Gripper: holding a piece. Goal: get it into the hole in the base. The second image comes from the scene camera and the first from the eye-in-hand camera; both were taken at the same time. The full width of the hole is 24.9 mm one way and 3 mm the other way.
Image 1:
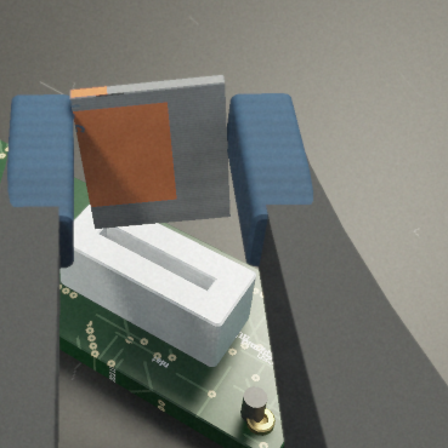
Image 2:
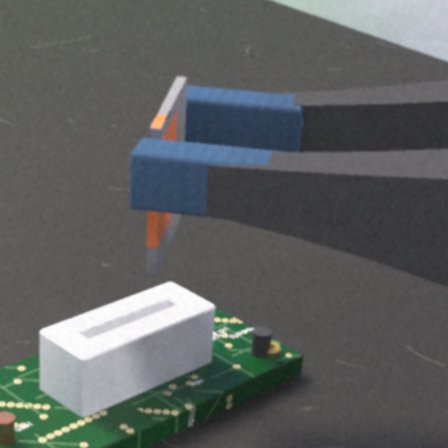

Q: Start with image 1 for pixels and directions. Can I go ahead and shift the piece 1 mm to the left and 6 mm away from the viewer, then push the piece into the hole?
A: No. Tilt the piece's top 6° to the right, pivoting on its leading end. Twist it 36° clockwise, as seen from its top. Then make that move, and slide it straight in.

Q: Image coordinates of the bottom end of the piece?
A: [161, 219]

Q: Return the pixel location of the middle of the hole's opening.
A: [155, 255]

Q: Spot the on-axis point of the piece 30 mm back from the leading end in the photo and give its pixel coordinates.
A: [147, 95]

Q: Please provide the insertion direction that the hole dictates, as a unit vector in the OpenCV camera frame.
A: [0.01, 0.73, 0.68]

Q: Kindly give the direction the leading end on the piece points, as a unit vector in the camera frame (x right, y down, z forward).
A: [0.12, 0.72, 0.68]

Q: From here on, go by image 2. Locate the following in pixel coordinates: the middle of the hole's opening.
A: [130, 317]

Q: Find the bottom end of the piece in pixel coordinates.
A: [164, 243]

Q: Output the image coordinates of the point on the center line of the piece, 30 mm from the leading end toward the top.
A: [169, 110]

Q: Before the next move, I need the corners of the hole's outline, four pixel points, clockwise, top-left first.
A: [79, 332], [169, 298], [178, 303], [88, 338]

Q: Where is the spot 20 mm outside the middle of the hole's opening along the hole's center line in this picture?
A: [133, 231]

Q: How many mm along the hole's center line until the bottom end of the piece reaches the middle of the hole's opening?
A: 18 mm

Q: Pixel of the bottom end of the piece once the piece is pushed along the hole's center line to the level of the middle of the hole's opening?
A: [160, 321]

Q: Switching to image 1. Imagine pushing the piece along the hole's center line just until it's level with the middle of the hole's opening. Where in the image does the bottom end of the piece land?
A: [158, 282]
